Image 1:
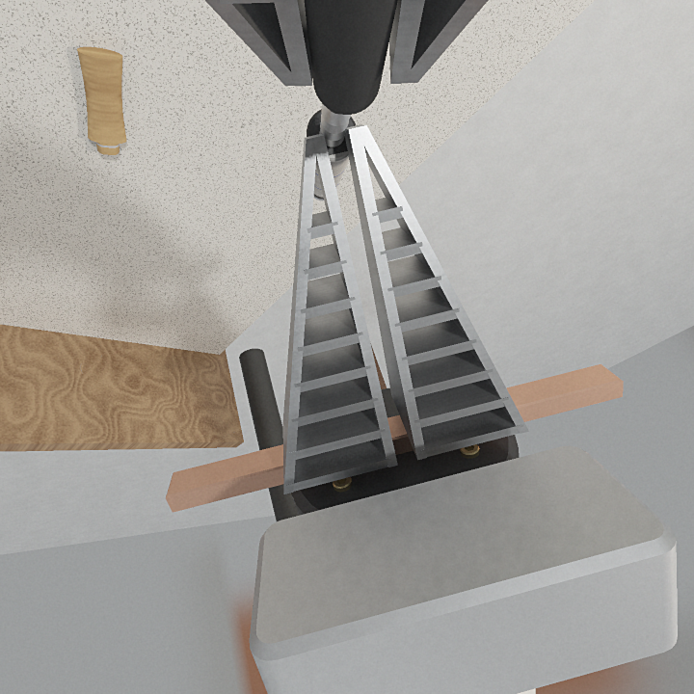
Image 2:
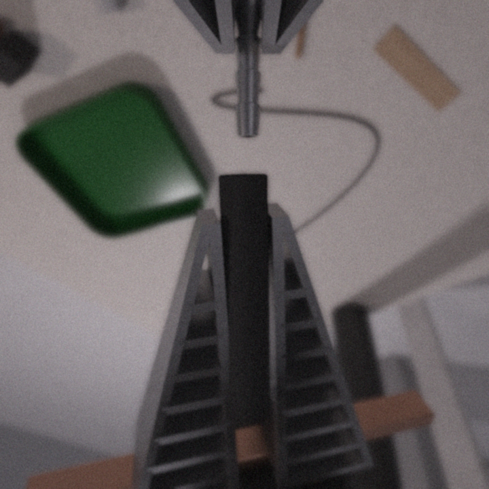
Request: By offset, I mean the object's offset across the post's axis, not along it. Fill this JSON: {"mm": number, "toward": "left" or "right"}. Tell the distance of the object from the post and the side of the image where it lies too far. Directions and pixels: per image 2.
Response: {"mm": 1.0, "toward": "left"}

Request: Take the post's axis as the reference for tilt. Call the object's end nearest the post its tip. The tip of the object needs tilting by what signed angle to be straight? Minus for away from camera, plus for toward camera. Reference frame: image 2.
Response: -6°

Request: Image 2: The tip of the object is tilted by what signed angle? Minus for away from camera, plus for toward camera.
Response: +6°
